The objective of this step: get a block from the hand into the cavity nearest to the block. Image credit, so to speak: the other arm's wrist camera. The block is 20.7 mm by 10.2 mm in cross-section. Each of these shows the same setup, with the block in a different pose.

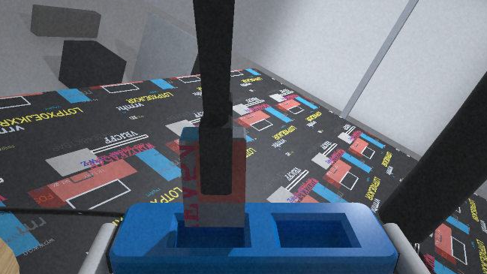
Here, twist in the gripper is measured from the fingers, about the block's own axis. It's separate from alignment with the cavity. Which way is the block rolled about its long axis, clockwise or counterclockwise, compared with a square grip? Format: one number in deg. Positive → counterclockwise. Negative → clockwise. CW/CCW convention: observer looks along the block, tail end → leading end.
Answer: 0

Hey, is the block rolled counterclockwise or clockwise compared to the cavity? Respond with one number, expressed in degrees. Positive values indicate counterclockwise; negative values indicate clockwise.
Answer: -1

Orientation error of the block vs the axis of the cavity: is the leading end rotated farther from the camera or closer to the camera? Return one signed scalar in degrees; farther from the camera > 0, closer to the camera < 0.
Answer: -2

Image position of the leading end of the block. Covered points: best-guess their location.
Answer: (215,219)

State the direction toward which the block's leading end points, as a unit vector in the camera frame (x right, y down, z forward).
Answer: [0.00, 0.91, 0.42]

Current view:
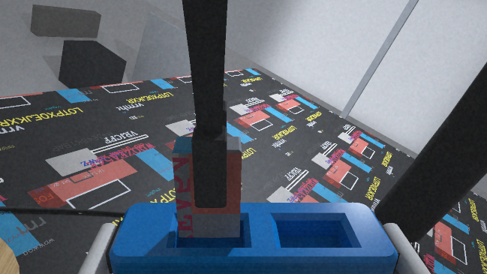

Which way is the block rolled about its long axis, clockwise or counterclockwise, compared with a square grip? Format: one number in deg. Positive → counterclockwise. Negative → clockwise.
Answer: 0

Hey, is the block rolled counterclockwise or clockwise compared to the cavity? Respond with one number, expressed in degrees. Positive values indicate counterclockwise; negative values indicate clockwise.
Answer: 0

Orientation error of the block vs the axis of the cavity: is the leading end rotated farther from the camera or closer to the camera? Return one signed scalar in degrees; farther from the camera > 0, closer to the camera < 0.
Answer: 0

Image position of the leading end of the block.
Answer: (210,228)

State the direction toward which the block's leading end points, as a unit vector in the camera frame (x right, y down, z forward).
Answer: [0.00, 0.89, 0.45]

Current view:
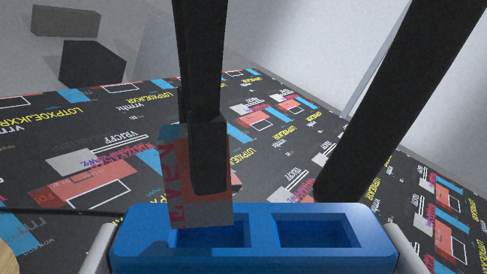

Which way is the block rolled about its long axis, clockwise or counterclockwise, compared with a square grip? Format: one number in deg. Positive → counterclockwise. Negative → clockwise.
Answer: -11

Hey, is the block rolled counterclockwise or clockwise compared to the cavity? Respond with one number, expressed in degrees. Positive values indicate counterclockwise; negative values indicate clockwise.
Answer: 3

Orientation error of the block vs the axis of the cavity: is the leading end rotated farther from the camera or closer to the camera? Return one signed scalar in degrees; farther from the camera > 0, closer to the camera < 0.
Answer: -1

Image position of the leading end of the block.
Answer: (203,218)

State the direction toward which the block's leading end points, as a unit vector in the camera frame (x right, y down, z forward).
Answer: [0.06, 0.90, 0.44]

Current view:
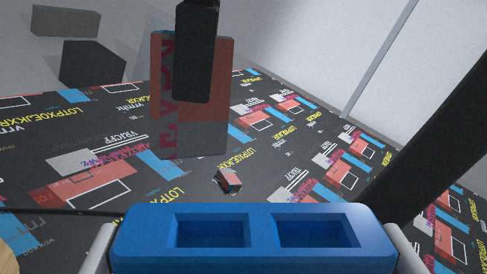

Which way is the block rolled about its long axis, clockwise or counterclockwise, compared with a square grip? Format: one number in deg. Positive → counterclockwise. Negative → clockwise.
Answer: 27

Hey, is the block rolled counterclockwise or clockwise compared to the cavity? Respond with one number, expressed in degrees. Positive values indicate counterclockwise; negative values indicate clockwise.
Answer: 27

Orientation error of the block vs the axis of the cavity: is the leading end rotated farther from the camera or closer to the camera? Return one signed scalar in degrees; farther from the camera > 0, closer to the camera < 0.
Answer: -12

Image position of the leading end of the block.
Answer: (187,153)

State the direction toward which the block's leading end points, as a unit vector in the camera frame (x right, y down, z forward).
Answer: [-0.07, 0.97, 0.25]

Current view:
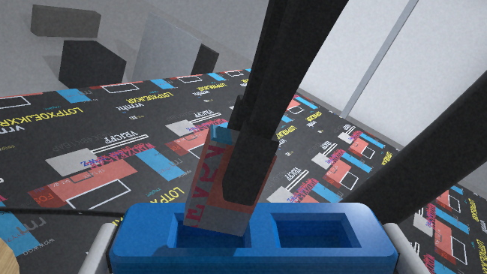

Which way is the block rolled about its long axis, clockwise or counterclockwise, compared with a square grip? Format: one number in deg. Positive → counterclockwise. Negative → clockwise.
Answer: 0

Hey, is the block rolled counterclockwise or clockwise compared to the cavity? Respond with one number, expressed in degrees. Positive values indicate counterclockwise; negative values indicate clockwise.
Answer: 3

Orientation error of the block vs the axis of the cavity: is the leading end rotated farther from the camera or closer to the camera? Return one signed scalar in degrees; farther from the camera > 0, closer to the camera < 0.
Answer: 1

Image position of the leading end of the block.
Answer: (212,222)

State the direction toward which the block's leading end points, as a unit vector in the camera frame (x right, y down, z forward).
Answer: [-0.30, 0.85, 0.43]
